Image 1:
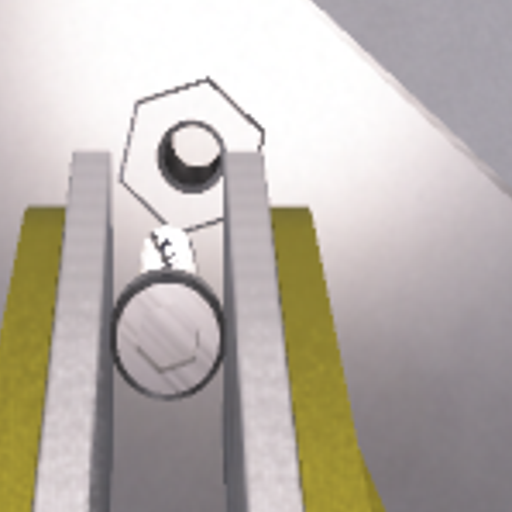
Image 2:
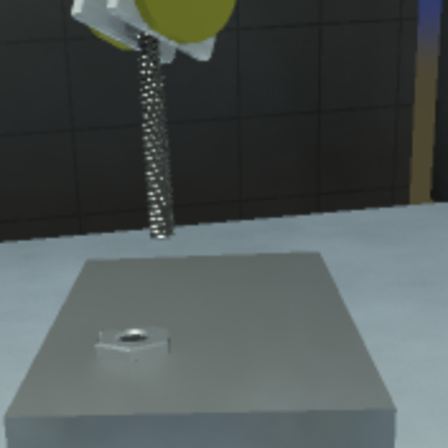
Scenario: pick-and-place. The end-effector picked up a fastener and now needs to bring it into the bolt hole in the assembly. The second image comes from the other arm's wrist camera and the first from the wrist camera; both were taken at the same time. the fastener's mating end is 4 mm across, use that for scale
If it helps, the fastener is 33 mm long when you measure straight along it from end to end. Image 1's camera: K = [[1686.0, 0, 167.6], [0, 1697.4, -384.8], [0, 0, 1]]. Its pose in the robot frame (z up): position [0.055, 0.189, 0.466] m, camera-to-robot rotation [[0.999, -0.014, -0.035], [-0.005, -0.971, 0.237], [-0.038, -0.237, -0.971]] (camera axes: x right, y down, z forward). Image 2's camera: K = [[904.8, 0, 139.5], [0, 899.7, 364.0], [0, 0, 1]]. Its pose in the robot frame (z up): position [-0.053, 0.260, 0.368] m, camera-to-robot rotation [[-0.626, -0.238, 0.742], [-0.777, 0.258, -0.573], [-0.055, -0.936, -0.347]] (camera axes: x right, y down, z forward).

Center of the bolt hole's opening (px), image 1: x=191, y=156
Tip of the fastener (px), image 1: x=168, y=255
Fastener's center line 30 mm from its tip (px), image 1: x=168, y=329
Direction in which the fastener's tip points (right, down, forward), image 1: [0.00, 0.23, 0.97]
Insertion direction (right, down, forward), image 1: [0.04, 0.24, 0.97]
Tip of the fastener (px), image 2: x=162, y=237
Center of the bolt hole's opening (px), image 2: x=133, y=335
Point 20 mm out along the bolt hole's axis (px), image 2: x=125, y=206
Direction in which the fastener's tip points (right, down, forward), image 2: [0.08, 0.95, 0.32]
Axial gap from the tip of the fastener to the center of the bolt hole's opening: 14.5 mm
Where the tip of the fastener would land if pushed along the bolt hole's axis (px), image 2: x=166, y=328
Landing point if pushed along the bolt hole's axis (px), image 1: x=174, y=231
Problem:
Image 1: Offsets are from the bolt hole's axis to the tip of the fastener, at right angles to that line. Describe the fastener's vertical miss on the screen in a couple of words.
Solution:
Too far down
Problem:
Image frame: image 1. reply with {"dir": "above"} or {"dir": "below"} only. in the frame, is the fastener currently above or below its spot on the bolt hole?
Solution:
{"dir": "below"}
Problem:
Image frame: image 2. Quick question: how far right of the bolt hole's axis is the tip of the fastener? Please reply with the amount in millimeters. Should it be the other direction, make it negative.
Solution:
5.3
